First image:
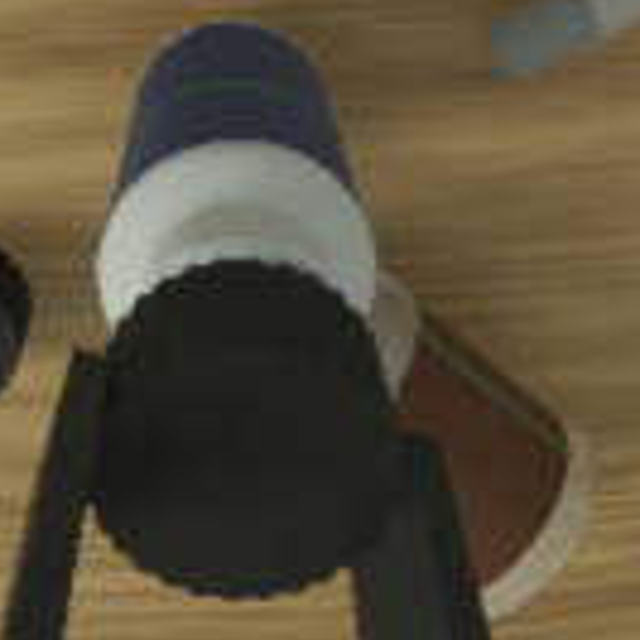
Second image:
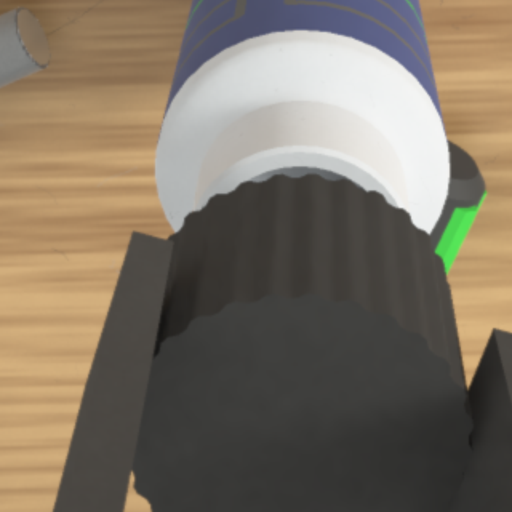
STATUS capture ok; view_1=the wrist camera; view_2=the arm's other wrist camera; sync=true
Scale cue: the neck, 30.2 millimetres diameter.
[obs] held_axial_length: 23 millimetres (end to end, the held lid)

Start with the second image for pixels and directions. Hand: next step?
It's lined up and straight, so guide it straight on.

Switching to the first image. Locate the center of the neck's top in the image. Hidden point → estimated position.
(240, 334)

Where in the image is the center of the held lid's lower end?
(241, 383)

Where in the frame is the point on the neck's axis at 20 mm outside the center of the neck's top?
(243, 409)

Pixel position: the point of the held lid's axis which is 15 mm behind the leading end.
(243, 446)

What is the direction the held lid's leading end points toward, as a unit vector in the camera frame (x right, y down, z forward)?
[-0.02, -0.25, 0.97]

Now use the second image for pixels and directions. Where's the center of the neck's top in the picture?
(300, 247)

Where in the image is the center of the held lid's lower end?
(299, 305)

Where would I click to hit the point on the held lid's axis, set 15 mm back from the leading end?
(298, 390)

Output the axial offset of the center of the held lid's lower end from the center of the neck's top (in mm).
12.7

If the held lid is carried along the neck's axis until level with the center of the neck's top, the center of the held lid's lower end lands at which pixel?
(301, 244)

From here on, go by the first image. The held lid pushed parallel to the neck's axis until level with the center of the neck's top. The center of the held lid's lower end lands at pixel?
(239, 337)
